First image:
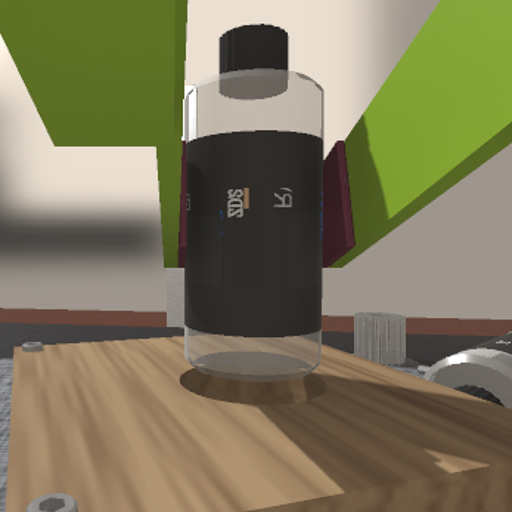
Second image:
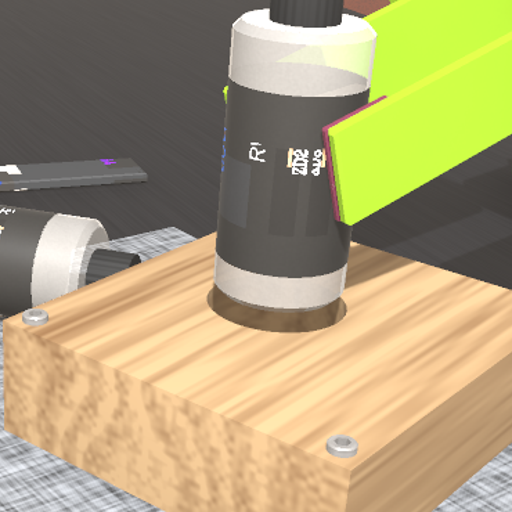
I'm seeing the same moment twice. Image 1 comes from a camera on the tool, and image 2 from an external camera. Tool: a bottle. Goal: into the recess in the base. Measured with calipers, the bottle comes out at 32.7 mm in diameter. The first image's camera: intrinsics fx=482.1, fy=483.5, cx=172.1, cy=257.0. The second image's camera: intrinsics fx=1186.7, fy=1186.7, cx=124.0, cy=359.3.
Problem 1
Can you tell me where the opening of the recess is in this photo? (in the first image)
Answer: (251, 380)

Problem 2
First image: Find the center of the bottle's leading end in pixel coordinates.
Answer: (251, 364)

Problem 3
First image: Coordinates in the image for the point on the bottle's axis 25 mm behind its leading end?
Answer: (251, 262)

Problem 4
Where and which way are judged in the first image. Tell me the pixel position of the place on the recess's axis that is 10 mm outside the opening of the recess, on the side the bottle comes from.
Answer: (251, 339)

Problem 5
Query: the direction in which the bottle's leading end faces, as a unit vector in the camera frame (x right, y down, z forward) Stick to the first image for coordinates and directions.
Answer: [0.00, 1.00, 0.04]

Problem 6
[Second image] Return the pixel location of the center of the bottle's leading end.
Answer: (277, 288)

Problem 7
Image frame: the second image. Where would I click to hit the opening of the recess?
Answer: (276, 302)

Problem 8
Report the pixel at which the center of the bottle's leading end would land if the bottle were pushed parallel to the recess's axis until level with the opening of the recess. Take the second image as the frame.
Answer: (276, 302)

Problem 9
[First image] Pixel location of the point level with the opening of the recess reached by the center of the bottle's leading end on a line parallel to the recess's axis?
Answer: (251, 380)
